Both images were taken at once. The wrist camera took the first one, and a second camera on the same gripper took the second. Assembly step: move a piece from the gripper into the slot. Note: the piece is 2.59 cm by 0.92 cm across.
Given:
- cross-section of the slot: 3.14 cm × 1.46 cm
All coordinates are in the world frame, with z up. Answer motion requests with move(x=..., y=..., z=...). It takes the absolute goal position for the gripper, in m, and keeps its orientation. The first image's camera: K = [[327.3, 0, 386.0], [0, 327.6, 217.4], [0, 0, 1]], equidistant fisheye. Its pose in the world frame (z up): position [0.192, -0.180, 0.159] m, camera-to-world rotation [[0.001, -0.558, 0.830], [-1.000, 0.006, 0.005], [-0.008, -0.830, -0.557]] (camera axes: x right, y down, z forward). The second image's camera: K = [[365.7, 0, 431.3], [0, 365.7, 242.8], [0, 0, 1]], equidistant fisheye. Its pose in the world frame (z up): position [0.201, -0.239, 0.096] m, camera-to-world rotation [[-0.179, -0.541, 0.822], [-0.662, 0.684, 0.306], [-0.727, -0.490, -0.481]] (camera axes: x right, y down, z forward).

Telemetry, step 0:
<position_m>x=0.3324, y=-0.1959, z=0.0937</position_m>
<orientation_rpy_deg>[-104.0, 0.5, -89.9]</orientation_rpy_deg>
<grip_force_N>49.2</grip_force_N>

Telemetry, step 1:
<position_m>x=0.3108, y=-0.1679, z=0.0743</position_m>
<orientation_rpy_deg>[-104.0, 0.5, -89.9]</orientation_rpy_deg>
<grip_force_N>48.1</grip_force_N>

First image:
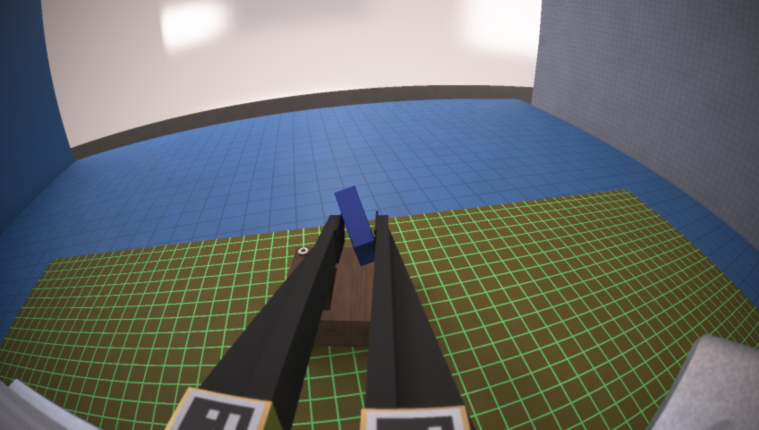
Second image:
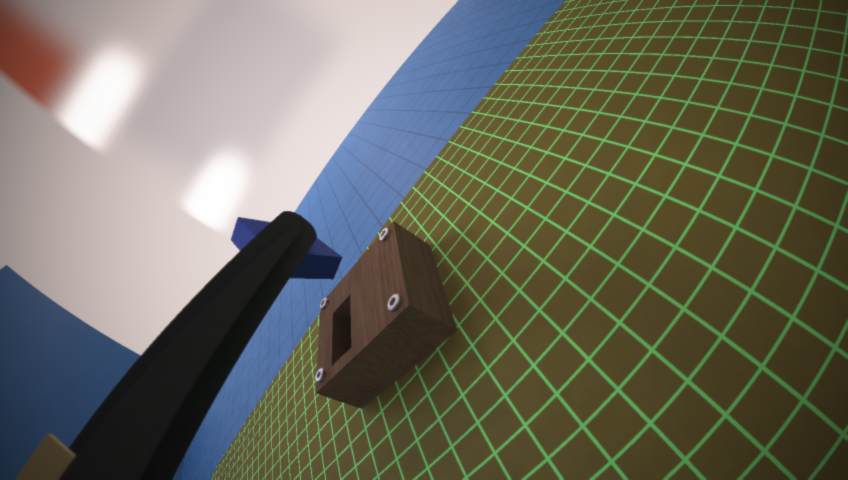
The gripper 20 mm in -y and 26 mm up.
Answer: move(x=0.3108, y=-0.1879, z=0.1003)

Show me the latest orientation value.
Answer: [-104.0, 0.5, -89.9]
